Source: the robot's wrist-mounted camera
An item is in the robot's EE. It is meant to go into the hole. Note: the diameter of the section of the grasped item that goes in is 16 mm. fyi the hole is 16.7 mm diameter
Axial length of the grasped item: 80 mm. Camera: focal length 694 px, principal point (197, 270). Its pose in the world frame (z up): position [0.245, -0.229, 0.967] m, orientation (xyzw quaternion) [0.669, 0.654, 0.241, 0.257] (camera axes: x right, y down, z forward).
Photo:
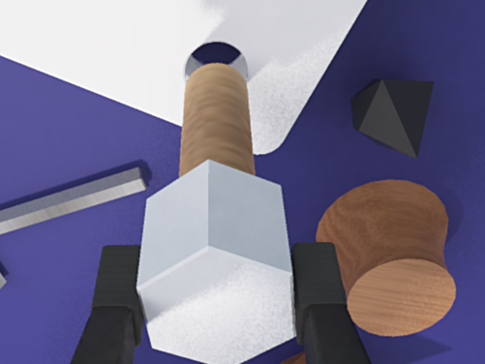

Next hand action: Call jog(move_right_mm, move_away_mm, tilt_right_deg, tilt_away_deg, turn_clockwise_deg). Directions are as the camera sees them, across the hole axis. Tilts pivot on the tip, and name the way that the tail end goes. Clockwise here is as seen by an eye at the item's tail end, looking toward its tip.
jog(0.2, -0.1, 0, 0, 0)

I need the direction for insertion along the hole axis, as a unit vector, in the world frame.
[0.00, 0.00, -1.00]

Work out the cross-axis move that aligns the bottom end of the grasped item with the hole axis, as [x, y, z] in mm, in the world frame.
[-0.1, 0.2, 0.0]

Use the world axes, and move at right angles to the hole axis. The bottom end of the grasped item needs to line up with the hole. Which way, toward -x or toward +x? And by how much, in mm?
-x, 0.1 mm
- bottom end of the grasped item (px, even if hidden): (215, 89)
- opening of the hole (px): (216, 73)
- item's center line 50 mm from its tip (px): (217, 206)
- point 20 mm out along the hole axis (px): (216, 110)
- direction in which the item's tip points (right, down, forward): [0.01, -0.66, 0.75]
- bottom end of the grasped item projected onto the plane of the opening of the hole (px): (215, 73)
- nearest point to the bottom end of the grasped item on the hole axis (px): (216, 89)
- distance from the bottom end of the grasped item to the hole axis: 0.2 mm
